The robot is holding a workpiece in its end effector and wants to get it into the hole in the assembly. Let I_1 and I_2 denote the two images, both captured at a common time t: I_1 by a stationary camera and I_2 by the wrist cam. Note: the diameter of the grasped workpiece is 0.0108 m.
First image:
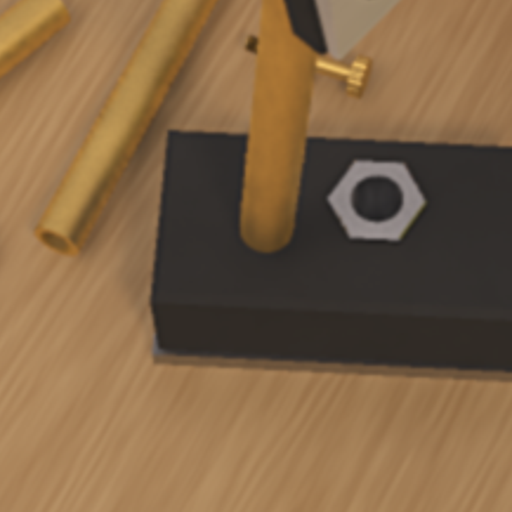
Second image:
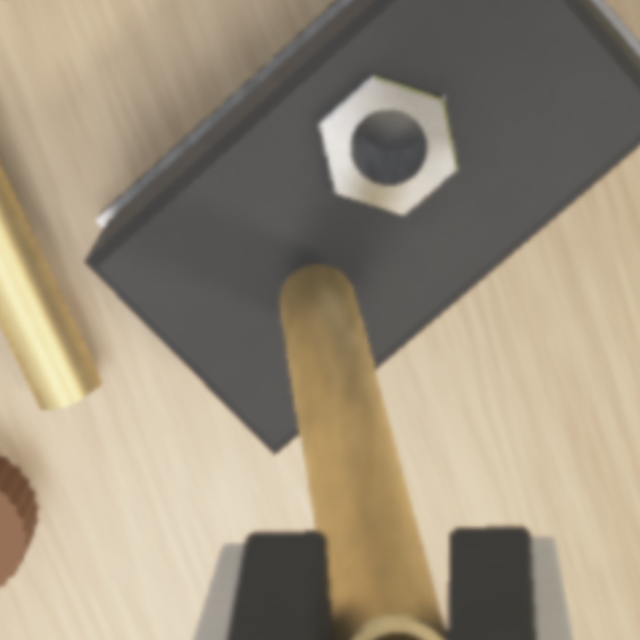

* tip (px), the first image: (266, 227)
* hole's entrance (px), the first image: (377, 198)
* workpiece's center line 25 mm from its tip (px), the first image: (272, 178)
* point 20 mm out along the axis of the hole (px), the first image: (376, 152)
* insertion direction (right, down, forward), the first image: [0.00, 0.45, 0.89]
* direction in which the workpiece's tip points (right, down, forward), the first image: [-0.09, 0.38, 0.92]
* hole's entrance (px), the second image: (388, 147)
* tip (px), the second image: (317, 301)
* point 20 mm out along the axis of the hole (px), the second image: (384, 182)
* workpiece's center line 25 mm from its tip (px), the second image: (328, 354)
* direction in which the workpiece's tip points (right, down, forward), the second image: [-0.14, -0.35, 0.93]
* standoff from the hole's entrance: 0.3 cm
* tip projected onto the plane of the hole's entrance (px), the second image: (318, 295)
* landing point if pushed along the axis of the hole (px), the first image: (266, 233)

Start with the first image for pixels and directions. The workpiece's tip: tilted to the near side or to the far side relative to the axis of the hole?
far side

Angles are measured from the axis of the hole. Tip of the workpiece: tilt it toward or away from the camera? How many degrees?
Toward, 5°

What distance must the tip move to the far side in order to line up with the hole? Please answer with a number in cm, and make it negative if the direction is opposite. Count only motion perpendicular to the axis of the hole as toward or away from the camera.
0.7

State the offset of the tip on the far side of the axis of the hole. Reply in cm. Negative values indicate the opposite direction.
-0.7

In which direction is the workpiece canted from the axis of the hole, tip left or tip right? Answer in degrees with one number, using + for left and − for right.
5

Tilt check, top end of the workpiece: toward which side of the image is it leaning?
Right

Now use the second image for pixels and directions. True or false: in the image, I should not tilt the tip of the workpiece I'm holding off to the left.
True

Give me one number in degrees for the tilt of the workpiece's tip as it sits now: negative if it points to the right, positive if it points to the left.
+6°

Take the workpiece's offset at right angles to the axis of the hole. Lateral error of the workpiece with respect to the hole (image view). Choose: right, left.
Left
